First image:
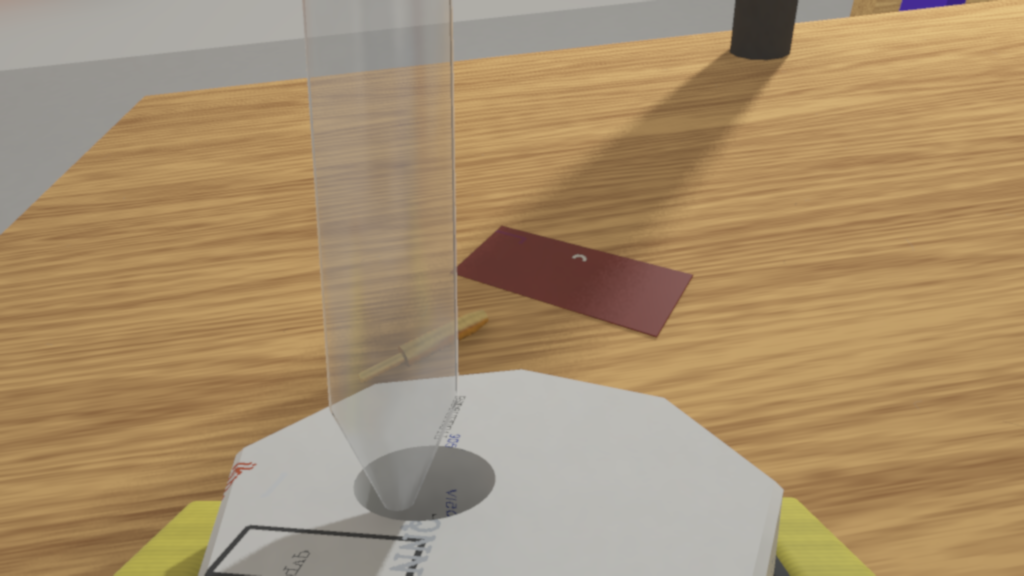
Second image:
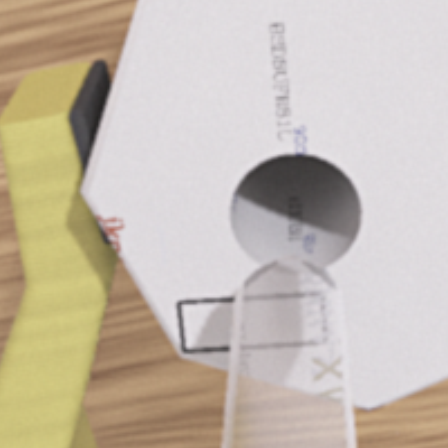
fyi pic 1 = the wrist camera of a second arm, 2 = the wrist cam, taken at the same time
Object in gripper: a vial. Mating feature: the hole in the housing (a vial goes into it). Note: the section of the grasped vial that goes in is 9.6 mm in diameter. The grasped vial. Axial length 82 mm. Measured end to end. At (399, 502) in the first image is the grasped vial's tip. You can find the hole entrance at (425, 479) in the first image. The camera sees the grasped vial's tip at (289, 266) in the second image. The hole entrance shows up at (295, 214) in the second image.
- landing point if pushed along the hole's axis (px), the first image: (399, 510)
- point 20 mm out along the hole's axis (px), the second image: (296, 318)
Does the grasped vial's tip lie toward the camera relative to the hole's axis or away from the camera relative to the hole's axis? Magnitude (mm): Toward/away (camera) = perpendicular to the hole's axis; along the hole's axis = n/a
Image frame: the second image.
away, 4.9 mm
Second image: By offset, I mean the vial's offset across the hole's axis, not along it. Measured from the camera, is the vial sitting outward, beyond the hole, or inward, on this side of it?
Outward
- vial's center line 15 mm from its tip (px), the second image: (289, 346)
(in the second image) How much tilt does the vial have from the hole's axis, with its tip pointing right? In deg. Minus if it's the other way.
0
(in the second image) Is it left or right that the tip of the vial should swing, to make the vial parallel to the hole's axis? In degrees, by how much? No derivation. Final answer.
0°
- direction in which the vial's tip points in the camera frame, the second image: [-0.02, -0.38, 0.93]
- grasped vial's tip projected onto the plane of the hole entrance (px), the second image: (289, 262)
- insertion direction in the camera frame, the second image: [-0.02, -0.38, 0.93]
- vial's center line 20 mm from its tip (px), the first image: (389, 252)
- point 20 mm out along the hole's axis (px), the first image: (419, 252)
